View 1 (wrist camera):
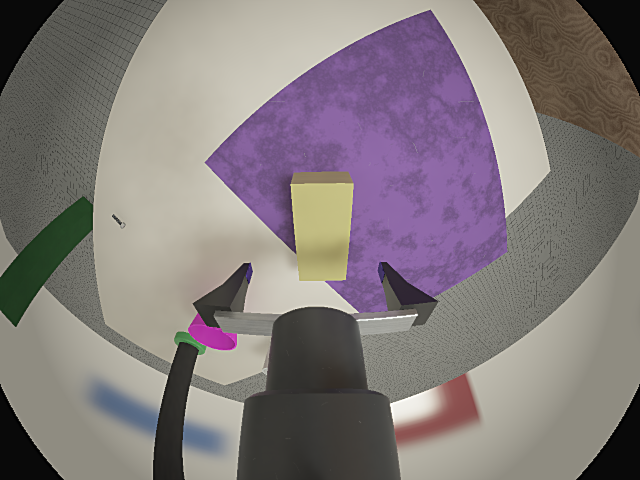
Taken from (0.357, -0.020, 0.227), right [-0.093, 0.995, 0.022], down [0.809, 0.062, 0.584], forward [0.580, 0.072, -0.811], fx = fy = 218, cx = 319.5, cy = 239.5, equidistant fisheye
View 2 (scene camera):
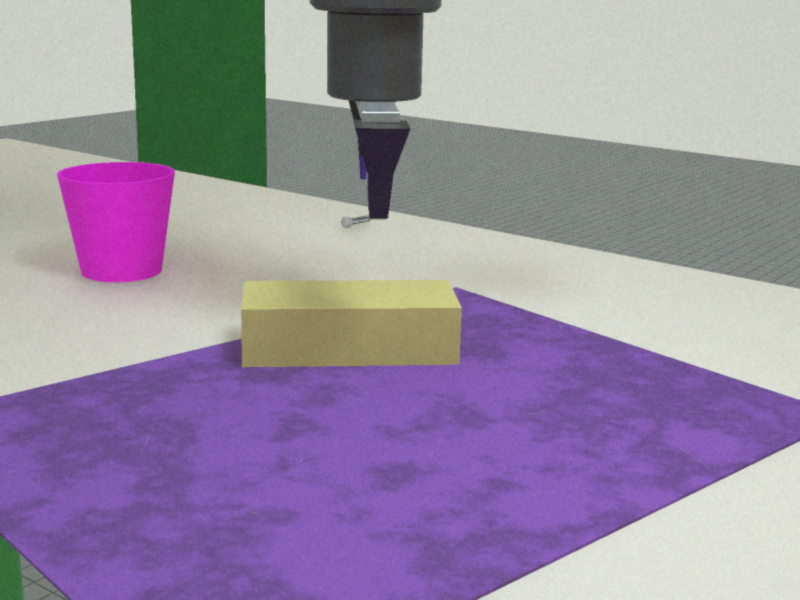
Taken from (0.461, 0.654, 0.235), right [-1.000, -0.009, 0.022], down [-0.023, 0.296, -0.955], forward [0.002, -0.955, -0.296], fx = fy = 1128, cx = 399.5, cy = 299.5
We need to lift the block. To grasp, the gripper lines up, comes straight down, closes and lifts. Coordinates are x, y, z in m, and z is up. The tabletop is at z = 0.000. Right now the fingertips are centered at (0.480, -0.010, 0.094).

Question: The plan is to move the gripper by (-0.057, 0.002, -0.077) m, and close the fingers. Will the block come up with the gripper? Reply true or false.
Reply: false
